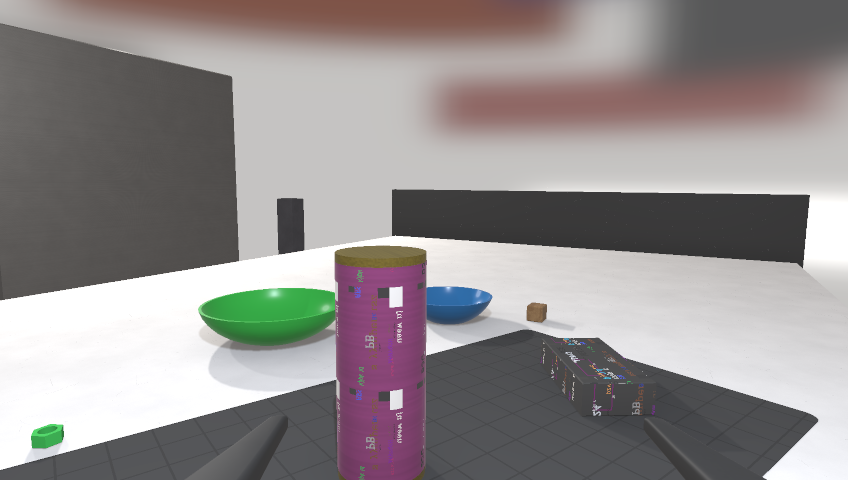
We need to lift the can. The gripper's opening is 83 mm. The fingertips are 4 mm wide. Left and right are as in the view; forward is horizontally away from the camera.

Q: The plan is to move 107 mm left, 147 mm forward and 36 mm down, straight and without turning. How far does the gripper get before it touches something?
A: All the way

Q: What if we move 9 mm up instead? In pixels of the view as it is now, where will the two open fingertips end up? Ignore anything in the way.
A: (286, 385) and (645, 387)

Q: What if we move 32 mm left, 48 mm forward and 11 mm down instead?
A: (233, 383) and (482, 384)

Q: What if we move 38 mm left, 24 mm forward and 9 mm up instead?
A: (174, 349) and (470, 351)

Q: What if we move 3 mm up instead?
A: (287, 409) and (644, 411)

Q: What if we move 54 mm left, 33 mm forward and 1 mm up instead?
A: (135, 366) and (413, 367)

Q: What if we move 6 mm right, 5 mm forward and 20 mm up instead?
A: (315, 332) and (661, 334)

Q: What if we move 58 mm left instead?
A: (39, 421) and (394, 423)
